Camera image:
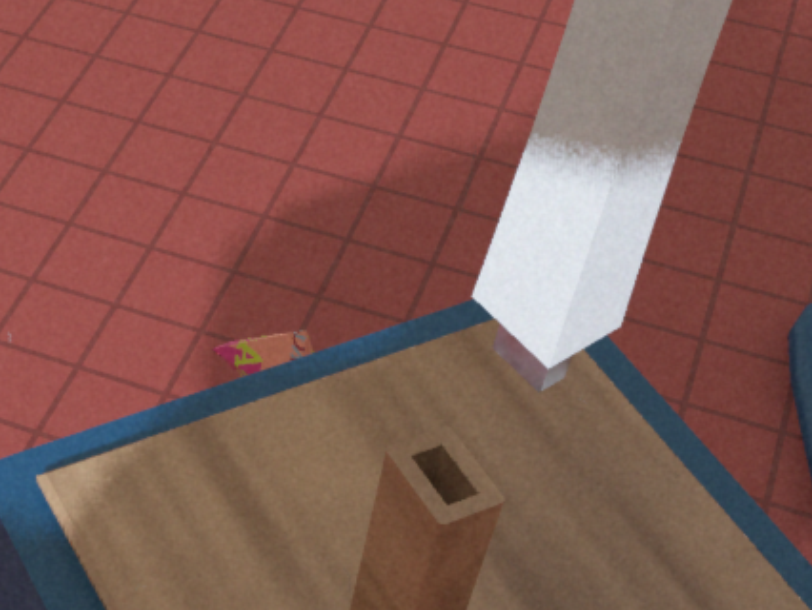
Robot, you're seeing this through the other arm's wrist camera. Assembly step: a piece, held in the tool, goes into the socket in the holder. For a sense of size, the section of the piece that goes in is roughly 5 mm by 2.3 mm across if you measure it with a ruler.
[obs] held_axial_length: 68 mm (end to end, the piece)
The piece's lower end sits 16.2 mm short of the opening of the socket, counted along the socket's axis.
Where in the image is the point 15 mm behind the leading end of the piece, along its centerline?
[581, 206]

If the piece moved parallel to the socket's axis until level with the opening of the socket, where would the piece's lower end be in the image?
[480, 506]

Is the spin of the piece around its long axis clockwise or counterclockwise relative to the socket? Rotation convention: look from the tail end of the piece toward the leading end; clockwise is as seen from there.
counterclockwise

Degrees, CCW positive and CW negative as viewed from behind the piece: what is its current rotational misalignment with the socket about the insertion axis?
9°

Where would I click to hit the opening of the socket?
[444, 474]

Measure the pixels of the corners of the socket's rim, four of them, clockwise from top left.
[411, 455], [442, 444], [478, 493], [447, 504]

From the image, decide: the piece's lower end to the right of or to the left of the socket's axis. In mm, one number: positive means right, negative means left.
3.5

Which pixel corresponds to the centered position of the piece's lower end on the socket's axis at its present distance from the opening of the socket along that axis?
[485, 330]

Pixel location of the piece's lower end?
[527, 364]

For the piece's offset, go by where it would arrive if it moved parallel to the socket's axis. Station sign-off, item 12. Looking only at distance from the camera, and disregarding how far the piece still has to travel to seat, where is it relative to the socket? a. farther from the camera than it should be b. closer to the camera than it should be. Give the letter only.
b

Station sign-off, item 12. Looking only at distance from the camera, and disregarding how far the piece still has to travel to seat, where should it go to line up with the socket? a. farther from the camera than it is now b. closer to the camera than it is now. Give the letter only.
a

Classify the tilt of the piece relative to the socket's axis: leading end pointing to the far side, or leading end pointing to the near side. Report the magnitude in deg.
4° to the far side

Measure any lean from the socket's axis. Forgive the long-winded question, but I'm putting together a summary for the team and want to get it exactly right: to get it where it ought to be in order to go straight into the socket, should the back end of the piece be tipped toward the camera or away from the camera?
Away

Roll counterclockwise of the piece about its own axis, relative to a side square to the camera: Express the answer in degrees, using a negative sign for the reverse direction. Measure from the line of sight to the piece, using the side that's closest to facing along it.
-34
